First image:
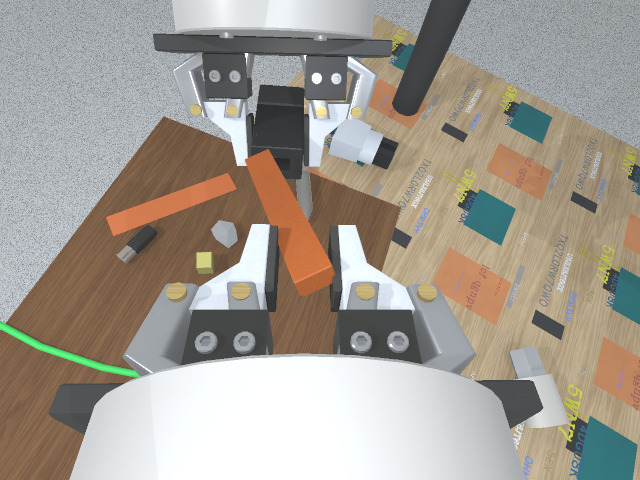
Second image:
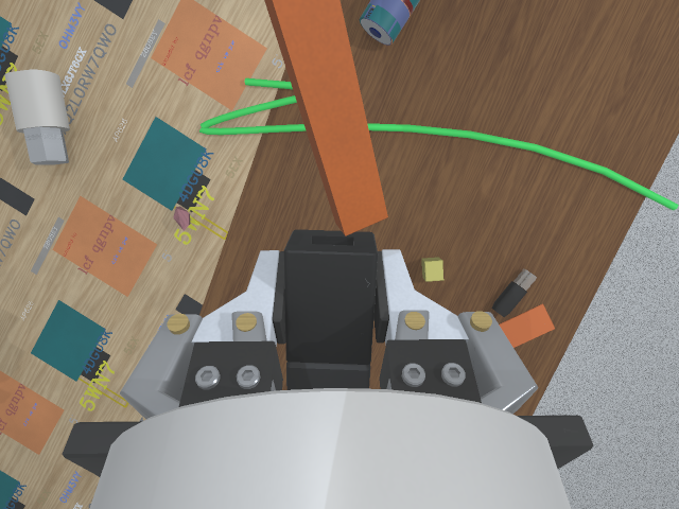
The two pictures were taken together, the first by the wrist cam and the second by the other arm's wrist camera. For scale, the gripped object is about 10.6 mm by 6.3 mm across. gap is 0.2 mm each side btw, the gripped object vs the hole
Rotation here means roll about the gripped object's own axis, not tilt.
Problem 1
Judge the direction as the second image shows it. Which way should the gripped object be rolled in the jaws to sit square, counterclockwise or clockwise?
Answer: clockwise
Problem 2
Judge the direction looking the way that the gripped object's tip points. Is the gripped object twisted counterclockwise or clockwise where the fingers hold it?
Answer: counterclockwise
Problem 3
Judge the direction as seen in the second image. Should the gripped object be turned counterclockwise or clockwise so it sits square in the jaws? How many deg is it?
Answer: clockwise, 19 degrees
